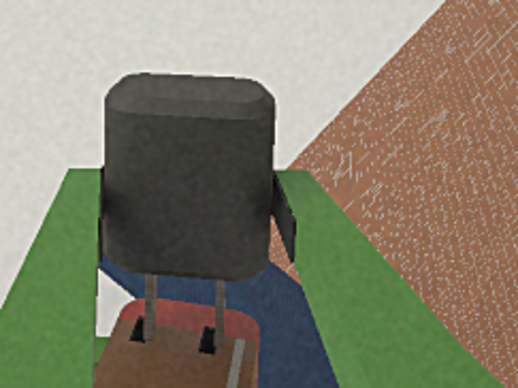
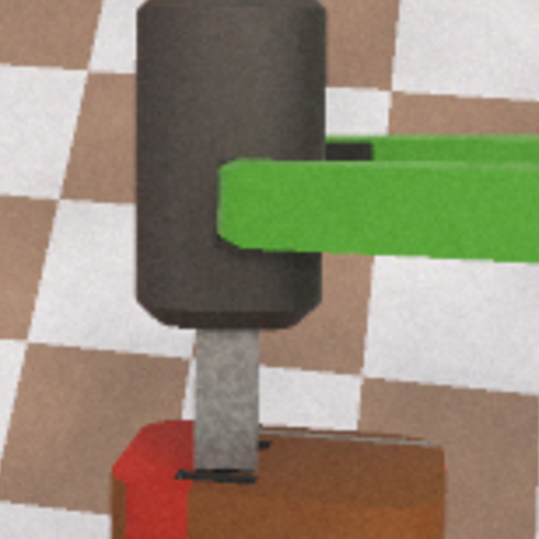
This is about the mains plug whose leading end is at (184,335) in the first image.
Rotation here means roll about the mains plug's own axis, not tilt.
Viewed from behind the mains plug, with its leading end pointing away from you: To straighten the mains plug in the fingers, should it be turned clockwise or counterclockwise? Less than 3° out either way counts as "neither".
counterclockwise
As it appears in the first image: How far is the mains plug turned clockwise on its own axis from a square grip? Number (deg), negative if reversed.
8.6
